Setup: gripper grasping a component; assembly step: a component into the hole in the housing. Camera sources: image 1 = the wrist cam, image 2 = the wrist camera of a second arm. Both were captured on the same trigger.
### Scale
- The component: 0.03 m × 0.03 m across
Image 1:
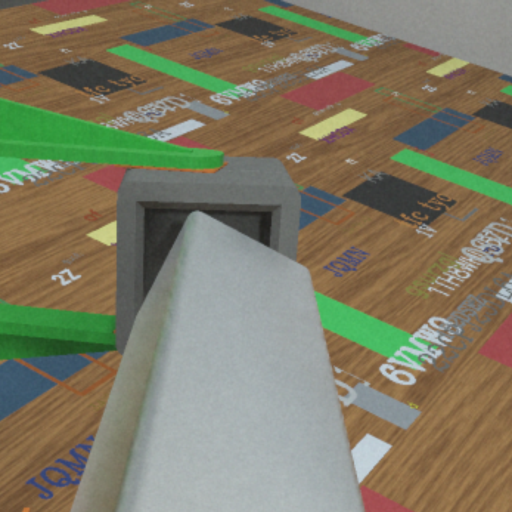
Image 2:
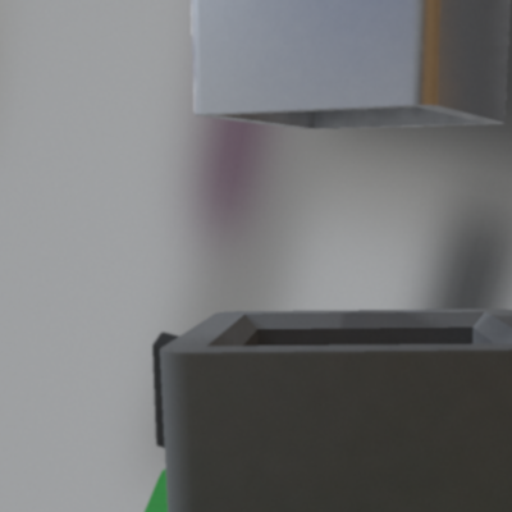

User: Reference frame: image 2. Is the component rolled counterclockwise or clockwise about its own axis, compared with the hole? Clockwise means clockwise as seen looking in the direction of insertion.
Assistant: clockwise
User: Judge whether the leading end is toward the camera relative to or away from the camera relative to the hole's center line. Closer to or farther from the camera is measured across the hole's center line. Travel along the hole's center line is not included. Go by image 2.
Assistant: away
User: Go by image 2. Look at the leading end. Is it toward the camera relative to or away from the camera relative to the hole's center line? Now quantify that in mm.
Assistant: away, 3 mm
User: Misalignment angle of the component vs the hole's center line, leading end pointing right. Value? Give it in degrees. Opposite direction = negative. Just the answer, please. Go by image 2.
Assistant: -1
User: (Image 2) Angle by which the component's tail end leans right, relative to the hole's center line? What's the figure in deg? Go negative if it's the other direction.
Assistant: 1
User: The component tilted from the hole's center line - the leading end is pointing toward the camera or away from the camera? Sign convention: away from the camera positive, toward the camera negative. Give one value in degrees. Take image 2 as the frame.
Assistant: 3
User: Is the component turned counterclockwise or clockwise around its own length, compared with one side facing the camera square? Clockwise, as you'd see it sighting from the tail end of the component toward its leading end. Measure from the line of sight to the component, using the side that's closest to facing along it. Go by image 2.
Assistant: clockwise
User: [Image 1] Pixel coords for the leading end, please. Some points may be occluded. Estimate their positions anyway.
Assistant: (221, 299)
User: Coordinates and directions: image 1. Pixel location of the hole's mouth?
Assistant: (205, 274)
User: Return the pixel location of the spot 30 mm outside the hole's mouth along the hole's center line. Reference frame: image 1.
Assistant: (207, 308)
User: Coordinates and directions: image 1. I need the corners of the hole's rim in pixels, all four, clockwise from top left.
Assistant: (144, 209), (272, 213), (263, 337), (141, 333)
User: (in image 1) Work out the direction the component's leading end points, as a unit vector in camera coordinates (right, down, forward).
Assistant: [0.09, -0.42, 0.91]
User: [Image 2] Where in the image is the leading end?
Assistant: (357, 119)
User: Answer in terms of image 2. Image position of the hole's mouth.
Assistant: (367, 326)
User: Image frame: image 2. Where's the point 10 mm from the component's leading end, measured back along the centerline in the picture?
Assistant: (358, 33)
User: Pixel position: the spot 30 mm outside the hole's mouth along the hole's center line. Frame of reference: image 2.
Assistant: (366, 75)
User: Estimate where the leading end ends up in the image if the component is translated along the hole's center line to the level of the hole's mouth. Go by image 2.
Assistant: (359, 323)
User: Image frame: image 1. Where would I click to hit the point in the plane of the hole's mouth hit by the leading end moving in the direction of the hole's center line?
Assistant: (218, 271)
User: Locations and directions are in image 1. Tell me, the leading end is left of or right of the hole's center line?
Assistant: right
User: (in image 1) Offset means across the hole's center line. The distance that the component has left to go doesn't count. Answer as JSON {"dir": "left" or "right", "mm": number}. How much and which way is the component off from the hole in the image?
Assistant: {"dir": "right", "mm": 3}
